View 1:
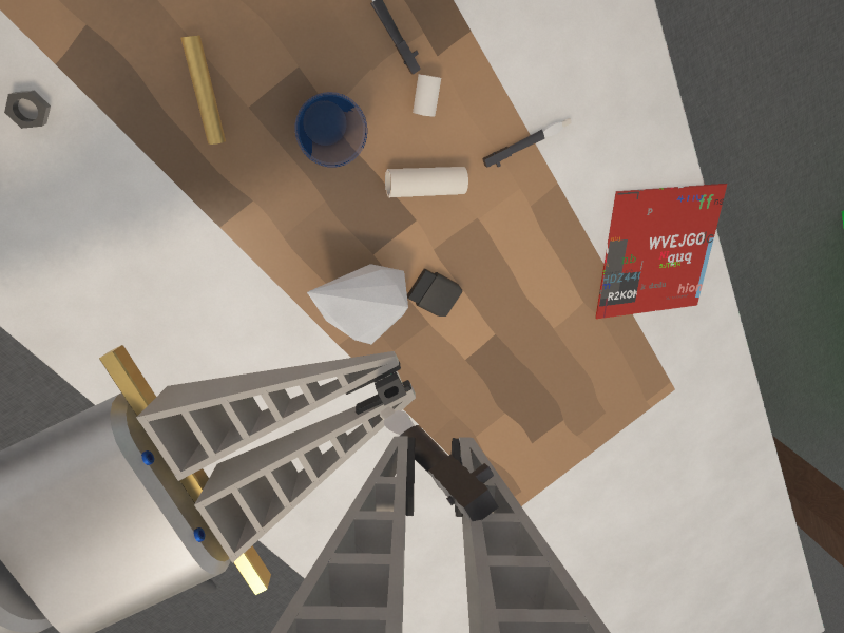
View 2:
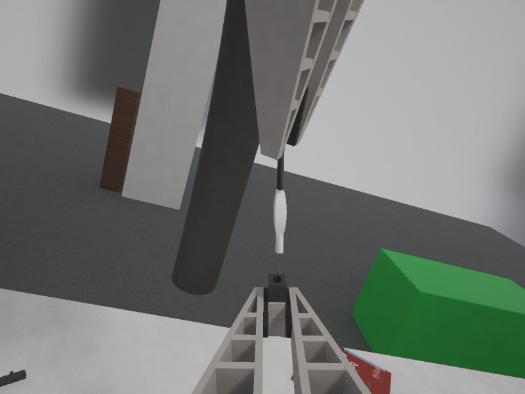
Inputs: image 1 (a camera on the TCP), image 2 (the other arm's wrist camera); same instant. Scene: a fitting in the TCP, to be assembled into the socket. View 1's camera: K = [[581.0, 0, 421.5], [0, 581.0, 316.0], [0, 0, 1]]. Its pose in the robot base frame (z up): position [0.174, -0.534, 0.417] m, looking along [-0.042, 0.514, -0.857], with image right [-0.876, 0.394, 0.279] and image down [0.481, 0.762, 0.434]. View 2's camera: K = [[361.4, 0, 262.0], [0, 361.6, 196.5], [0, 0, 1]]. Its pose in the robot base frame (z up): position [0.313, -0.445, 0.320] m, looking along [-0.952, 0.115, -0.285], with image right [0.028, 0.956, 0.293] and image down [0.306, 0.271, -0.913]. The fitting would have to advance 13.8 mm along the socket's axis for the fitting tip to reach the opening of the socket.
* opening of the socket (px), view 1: (391, 392)
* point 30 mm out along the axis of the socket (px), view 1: (402, 424)

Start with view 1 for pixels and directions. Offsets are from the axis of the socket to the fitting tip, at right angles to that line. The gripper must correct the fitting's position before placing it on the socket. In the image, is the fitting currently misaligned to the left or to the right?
To the left

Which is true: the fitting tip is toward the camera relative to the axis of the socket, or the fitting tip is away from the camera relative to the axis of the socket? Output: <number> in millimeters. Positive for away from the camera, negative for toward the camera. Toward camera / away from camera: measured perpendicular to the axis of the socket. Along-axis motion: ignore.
+1.1

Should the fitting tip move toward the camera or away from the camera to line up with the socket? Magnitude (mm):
toward, 1.1 mm

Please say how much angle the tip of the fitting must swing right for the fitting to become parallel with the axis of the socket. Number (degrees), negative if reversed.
+11
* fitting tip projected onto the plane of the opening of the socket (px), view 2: (278, 284)
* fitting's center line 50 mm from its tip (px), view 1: (440, 466)
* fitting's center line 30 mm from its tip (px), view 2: (280, 171)

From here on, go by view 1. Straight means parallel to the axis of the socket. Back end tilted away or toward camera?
toward

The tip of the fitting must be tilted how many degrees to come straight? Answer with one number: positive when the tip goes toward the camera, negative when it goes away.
+2°
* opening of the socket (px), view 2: (276, 279)
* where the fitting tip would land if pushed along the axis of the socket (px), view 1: (382, 398)
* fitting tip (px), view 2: (279, 251)
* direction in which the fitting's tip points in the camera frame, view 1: [-0.32, -0.11, 0.94]
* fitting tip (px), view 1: (386, 412)

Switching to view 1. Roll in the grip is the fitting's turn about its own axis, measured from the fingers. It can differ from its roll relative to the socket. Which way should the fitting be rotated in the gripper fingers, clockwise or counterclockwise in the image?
Clockwise

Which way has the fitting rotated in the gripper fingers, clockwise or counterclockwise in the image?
Counterclockwise
